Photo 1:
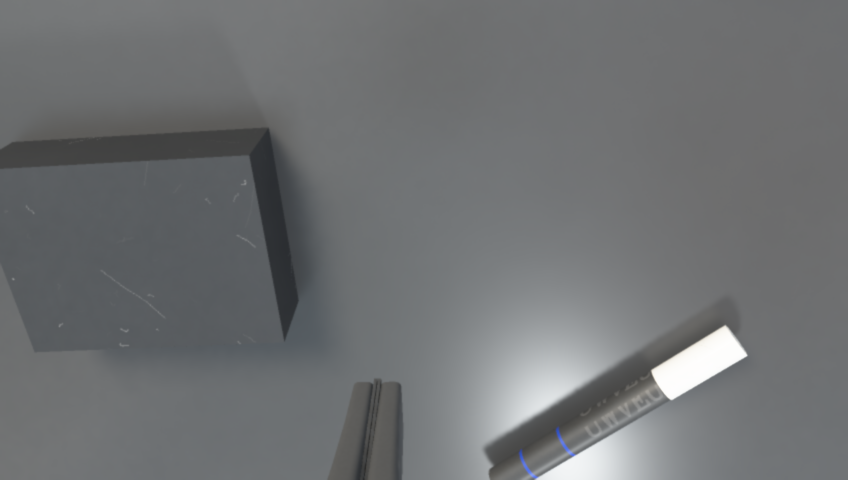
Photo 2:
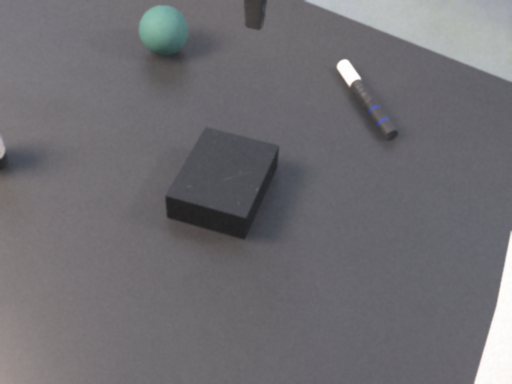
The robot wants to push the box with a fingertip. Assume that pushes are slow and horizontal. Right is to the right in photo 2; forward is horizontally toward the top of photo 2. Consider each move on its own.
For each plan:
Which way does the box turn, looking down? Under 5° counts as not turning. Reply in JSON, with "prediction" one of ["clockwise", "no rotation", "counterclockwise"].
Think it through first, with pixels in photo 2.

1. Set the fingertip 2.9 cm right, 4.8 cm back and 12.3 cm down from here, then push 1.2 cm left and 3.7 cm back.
Center of mass: [224, 180]
Path: [275, 145] to [264, 168]
Looking along the push, its line passes 3.4 cm left of the center of mass.
Pushing on the left turns it clockwise.
Answer: {"prediction": "clockwise"}

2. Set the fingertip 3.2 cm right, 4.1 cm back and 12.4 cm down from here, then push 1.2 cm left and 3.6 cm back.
Center of mass: [224, 180]
Path: [277, 142] to [267, 165]
Looking along the push, its line passes 3.5 cm left of the center of mass.
Pushing on the left turns it clockwise.
Answer: {"prediction": "clockwise"}

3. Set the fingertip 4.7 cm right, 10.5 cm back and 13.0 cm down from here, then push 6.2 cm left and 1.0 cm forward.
Center of mass: [224, 180]
Path: [293, 187] to [235, 178]
Looking along the push, its line passes 1.4 cm right of the center of mass.
Pushing on the right turns it counterclockwise.
Answer: {"prediction": "counterclockwise"}

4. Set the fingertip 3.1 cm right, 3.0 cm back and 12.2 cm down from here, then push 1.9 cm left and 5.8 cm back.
Center of mass: [224, 180]
Path: [277, 134] to [260, 170]
Looking along the push, its line passes 3.1 cm left of the center of mass.
Pushing on the left turns it clockwise.
Answer: {"prediction": "clockwise"}

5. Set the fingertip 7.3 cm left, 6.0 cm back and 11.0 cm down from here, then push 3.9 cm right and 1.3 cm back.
Center of mass: [224, 180]
Path: [183, 141] to [218, 150]
Looking along the push, its line passes 3.0 cm left of the center of mass.
Pushing on the left turns it clockwise.
Answer: {"prediction": "clockwise"}
